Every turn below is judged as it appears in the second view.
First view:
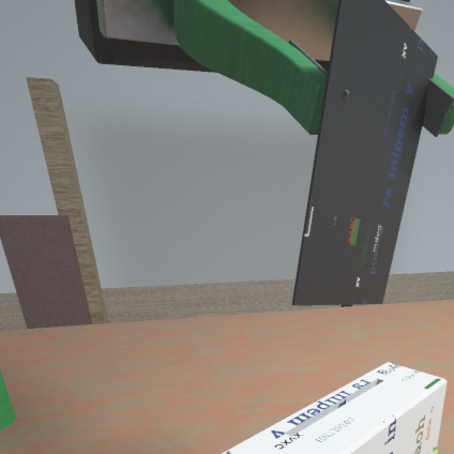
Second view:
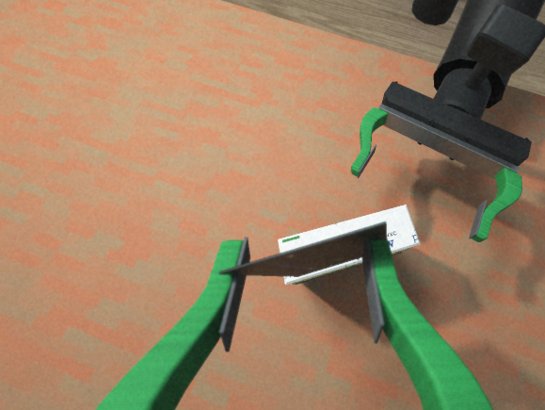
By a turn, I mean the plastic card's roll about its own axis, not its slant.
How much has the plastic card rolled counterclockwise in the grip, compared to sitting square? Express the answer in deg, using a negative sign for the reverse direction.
14
